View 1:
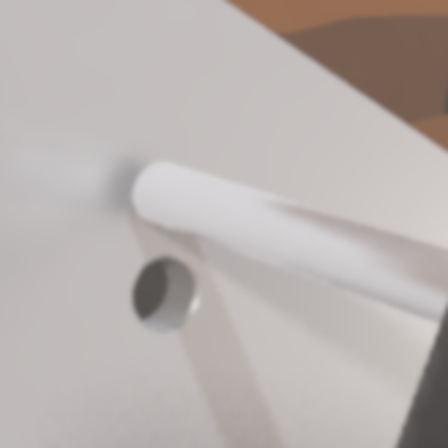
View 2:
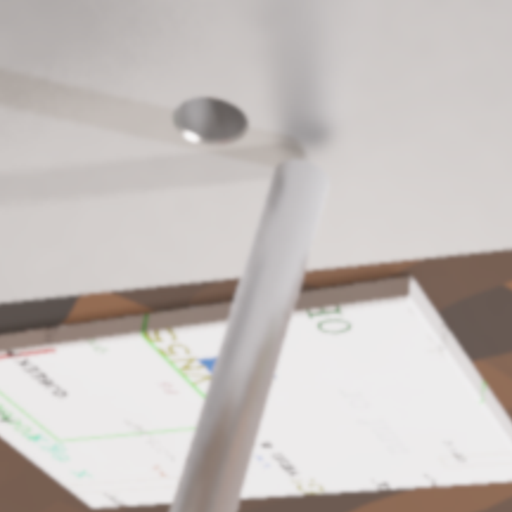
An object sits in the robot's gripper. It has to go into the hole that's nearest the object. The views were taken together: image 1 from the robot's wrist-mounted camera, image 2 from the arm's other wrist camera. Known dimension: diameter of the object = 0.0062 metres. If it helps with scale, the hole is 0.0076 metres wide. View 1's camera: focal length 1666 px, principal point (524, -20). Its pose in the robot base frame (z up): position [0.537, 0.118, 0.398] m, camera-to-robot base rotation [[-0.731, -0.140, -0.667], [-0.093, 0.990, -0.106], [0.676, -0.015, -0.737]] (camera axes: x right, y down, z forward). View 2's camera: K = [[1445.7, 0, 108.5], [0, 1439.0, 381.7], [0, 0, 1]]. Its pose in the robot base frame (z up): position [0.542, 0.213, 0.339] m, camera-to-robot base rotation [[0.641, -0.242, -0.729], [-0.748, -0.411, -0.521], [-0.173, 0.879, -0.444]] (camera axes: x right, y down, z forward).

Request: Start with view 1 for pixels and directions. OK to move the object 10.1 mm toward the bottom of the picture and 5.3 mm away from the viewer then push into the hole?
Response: Not yet. Tilt the object's rear end 5° toward the top of the picture and 4° toward the viewer, pivoting on its tip. Then make that move, and guide it straight in.
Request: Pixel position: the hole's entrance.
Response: (166, 293)
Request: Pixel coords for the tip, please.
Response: (159, 191)
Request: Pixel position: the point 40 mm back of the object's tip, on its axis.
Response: (414, 276)
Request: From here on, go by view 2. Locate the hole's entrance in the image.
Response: (210, 121)
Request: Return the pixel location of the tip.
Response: (301, 178)
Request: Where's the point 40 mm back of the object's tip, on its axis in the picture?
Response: (206, 499)
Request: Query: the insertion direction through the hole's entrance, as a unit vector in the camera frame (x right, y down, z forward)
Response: [0.17, -0.88, 0.44]
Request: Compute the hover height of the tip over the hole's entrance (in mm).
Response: 2.8 mm
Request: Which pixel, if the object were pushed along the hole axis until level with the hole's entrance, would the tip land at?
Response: (304, 157)
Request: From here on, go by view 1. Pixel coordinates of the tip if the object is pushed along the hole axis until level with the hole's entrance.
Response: (145, 189)
